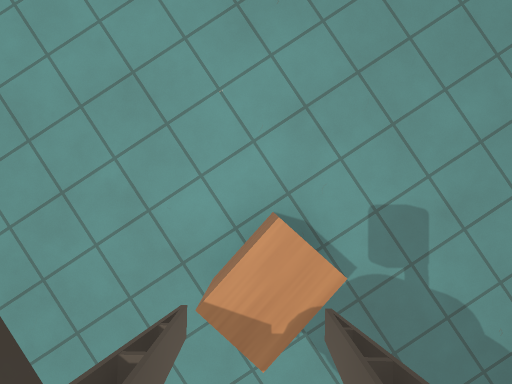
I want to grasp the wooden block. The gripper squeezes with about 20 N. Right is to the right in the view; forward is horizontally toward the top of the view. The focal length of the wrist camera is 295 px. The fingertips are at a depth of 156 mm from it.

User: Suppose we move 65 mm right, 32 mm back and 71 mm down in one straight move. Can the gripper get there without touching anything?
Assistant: No

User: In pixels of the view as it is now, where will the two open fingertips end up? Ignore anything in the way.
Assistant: (294, 325) and (389, 327)

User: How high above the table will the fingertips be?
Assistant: 9 mm
